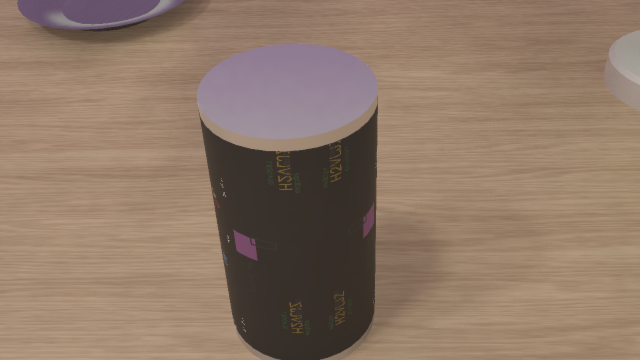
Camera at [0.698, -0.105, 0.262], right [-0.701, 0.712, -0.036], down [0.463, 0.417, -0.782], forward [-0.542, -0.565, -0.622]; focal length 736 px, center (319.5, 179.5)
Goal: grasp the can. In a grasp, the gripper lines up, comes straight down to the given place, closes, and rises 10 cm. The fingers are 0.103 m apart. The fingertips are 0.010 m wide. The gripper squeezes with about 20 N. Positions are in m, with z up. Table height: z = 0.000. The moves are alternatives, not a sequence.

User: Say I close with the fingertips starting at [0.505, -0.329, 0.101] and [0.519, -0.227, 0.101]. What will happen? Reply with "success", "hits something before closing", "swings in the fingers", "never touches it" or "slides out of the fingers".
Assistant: slides out of the fingers

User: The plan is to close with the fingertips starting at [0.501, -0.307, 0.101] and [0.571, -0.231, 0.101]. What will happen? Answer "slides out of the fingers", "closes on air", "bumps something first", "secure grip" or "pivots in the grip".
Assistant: secure grip
